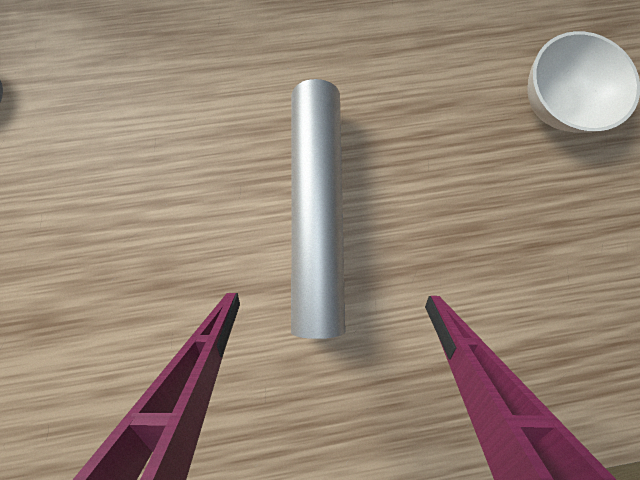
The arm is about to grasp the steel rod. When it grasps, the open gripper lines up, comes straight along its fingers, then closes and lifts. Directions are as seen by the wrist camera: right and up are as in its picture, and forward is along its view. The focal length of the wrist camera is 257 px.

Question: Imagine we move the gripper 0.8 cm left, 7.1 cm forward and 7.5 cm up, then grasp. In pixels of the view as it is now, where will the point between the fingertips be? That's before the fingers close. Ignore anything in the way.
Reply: (318, 178)

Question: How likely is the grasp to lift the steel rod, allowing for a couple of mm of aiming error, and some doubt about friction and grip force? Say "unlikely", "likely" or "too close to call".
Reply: unlikely

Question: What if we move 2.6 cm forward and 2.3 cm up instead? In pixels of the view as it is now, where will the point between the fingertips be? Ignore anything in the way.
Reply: (331, 250)

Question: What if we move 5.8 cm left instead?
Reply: (213, 300)

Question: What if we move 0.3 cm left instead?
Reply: (327, 300)

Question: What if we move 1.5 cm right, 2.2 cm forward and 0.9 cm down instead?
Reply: (358, 306)
